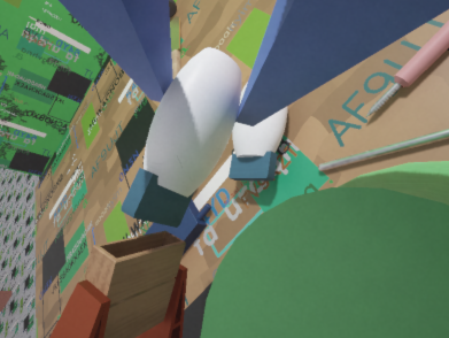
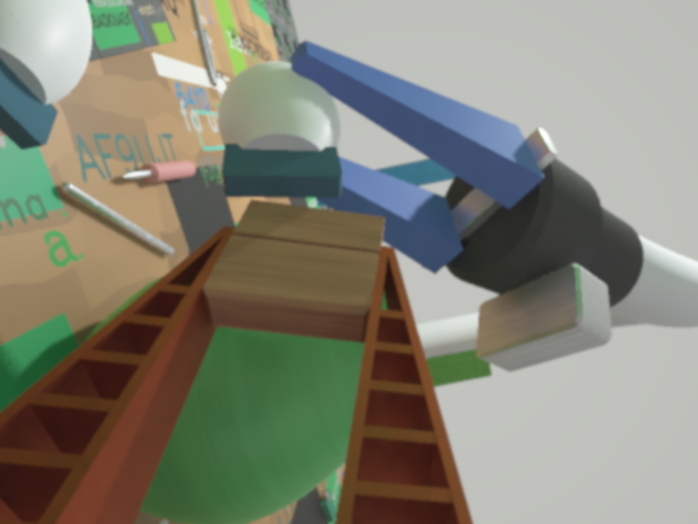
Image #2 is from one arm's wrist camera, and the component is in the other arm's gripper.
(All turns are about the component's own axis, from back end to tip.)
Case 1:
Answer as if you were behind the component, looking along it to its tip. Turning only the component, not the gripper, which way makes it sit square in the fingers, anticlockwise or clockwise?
anticlockwise
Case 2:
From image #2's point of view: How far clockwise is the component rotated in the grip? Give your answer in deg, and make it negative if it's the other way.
-29
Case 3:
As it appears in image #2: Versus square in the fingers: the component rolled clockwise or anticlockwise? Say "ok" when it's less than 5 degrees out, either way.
anticlockwise
